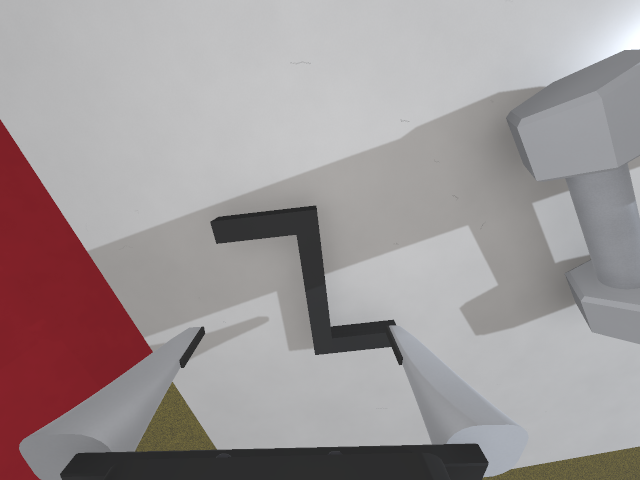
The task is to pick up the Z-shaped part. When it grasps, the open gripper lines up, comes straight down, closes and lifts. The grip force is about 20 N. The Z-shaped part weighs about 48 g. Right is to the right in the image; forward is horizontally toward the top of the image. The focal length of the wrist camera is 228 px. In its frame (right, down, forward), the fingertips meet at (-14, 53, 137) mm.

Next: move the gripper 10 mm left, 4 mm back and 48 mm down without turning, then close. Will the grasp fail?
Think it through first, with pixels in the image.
Open fingertips: (220, 290) and (355, 290)
Their height above the table: 5 mm
Way in: clear.
The fingers overlap it by 9 mm from their tips.
Width at the pads: 15 mm
Once gripped, the pads press on it head-on.
Weight: about 48 g
Center of mass: (315, 286), 5 mm horizontally from the middle of where it's gripped
The pads can hold that.
Answer: No

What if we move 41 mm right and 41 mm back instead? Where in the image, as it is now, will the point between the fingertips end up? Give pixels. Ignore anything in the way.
(359, 377)

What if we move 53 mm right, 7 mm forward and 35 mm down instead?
(371, 286)
